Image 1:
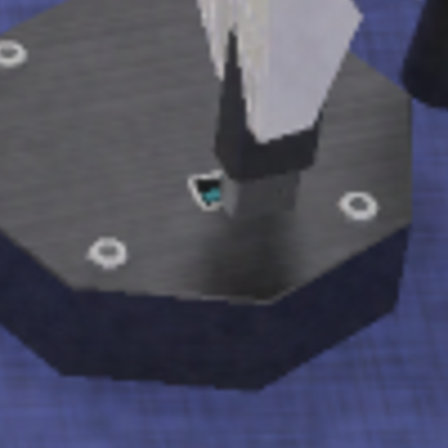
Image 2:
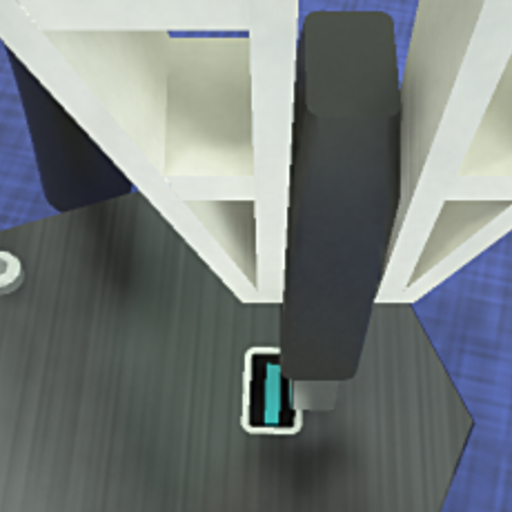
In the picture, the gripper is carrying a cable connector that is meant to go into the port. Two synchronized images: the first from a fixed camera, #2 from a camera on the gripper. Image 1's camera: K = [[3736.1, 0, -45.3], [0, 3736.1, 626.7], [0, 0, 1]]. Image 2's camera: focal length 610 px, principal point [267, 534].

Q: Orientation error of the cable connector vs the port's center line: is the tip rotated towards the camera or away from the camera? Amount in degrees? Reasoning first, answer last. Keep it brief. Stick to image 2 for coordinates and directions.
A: If it were straight, the cable connector would be seen about 33° from end-on
It's seen about 33° from end-on
Its back end leans 33 - 33 = 0°
Answer: 0°
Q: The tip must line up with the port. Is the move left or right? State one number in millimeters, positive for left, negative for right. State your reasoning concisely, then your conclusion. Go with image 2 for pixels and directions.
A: Tip at [311, 374], port at [272, 389]
Gap along the axis ≈ 0.2 mm
Pushed straight in, it lands at [311, 375]
Its miss has a component of 37.2 px right
Scale that way ≈ 7.85 px/mm
Offset = 37.2 / 7.85 = 4.7 mm
Answer: 4.7
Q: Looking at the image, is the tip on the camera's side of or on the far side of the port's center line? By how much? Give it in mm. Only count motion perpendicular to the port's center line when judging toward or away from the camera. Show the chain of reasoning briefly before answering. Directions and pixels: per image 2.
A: Image 2: tip at [311, 374], port at [272, 389]
Image 1: tip at [257, 204], port at [231, 187]
Let g be the gap along the axis, d the offset away from image 2's camera, and s the offset to the right in image 2
s ≈ 4.7 mm
In image 2 it looks 2.0 mm out along the axis: 0.52 g + 0.85 d - 0.05 s = 2.0
In image 1 it looks -2.1 mm out along the axis: 0.76 g + 0.26 d - 0.6 s = -2.1
Solving: g = 0.1 mm, d = 2.6 mm
Answer: Far side, 2.6 mm
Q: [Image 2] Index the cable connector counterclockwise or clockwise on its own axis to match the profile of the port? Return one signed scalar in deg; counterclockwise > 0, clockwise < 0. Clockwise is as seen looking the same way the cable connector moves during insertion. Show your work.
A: Across its tip, its midline runs from [289, 374] to [333, 374]
Matched to the port, that would run from [289, 373] to [333, 375]
So it's rolled about 2° counterclockwise
Answer: -2
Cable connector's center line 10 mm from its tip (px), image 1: [264, 154]
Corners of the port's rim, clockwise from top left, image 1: [191, 181], [258, 169], [272, 193], [205, 206]
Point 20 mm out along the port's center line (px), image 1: [244, 85]
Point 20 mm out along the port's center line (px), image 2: [274, 277]
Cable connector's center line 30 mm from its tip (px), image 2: [337, 165]
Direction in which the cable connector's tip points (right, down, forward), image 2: [0.00, 0.32, 0.95]
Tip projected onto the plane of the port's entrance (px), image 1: [257, 205]
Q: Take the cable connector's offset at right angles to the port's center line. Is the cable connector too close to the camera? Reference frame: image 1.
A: Yes.
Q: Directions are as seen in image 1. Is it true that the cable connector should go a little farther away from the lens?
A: Yes
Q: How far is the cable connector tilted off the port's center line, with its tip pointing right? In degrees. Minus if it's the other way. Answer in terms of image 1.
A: 0
